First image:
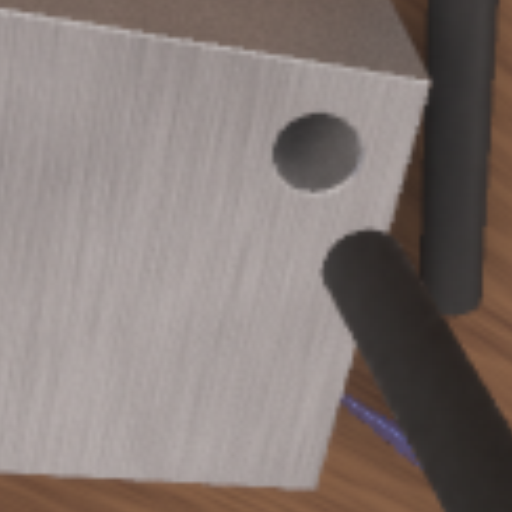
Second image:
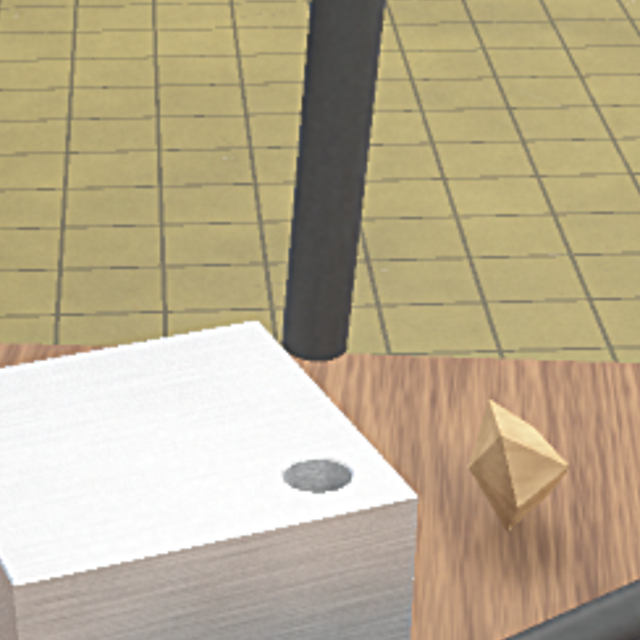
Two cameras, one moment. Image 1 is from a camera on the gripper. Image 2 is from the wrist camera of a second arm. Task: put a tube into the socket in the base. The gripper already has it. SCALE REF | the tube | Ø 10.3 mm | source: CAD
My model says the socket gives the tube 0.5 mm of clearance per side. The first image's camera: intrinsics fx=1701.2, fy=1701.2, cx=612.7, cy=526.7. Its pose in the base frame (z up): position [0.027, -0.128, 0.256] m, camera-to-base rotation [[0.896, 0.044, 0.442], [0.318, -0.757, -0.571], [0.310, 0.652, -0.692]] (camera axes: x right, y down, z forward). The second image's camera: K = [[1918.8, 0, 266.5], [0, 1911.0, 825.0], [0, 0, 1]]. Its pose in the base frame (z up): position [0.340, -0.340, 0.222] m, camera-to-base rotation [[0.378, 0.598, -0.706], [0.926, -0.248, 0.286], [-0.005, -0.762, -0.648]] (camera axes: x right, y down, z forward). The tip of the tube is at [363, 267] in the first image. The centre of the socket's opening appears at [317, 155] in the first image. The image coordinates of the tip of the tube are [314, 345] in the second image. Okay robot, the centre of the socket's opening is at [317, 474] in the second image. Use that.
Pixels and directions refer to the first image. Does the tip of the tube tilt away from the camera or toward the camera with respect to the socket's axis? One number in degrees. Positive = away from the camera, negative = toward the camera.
+1
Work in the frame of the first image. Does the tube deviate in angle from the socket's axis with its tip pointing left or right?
left
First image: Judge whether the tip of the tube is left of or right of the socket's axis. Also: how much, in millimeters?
0 mm
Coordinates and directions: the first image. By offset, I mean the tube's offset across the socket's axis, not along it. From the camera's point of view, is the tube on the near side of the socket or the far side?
The far side.
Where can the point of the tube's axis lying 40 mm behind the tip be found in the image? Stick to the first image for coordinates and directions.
[474, 463]
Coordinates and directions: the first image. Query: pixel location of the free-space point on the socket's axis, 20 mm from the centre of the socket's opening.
[349, 238]
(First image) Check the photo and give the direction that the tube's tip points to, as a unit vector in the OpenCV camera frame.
[-0.39, -0.61, 0.69]
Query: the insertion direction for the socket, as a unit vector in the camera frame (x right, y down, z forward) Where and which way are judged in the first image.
[-0.31, -0.65, 0.69]
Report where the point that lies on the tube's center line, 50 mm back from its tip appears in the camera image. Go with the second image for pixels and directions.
[346, 17]
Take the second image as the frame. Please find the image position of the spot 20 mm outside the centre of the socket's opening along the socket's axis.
[318, 362]
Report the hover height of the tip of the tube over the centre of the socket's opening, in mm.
24 mm
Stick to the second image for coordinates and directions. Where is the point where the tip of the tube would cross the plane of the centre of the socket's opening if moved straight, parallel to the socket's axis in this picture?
[312, 479]
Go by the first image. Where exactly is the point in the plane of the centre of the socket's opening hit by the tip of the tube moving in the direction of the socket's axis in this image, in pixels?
[325, 166]
